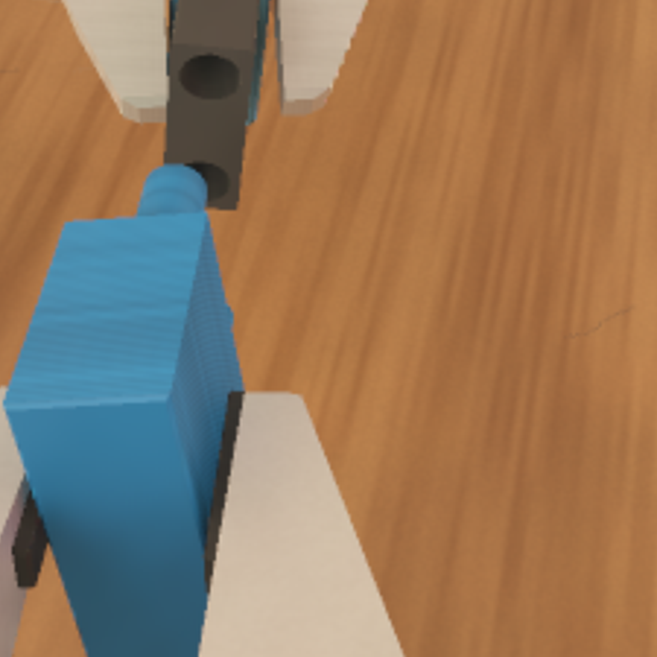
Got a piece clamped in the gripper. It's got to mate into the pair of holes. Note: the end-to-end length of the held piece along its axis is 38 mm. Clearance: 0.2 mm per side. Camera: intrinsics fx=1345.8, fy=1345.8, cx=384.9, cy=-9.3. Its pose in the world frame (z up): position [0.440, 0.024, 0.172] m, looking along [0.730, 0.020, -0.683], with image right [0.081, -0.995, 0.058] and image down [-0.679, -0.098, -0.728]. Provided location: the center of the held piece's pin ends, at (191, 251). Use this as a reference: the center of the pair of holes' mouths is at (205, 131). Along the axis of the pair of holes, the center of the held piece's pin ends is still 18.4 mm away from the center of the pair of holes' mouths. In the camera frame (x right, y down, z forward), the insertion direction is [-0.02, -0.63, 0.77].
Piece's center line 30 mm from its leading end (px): (144, 469)
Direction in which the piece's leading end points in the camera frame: [0.01, -0.49, 0.87]
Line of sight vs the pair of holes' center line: 46 degrees
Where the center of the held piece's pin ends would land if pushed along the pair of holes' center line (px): (205, 131)

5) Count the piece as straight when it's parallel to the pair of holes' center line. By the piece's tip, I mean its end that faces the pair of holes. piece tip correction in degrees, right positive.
-3

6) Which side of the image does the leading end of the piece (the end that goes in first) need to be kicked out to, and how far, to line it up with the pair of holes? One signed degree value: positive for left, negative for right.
3°

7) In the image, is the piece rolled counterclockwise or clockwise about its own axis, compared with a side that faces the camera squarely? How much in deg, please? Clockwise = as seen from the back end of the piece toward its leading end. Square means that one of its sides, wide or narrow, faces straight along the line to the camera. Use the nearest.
Counterclockwise, 19 degrees

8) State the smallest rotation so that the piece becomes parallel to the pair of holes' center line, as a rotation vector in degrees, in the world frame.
[1, -10, 2]

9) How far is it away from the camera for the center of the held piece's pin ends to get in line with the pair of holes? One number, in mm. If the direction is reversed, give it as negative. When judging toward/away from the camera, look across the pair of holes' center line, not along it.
0.0

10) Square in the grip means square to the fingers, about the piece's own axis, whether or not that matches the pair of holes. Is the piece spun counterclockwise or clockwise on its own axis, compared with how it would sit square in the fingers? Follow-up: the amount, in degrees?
Counterclockwise, 7 degrees

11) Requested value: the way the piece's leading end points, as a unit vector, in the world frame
[0.97, 0.05, -0.24]

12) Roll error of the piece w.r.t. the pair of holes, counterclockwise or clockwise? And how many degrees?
Counterclockwise, 14 degrees

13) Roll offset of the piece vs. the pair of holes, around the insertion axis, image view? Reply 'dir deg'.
ccw 14

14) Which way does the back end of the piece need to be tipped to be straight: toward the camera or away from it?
The back end needs to be tipped away from the camera.

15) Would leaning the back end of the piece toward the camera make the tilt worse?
Yes

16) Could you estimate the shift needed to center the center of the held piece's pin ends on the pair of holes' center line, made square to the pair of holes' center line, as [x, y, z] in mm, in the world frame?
[0.0, 0.0, 0.0]
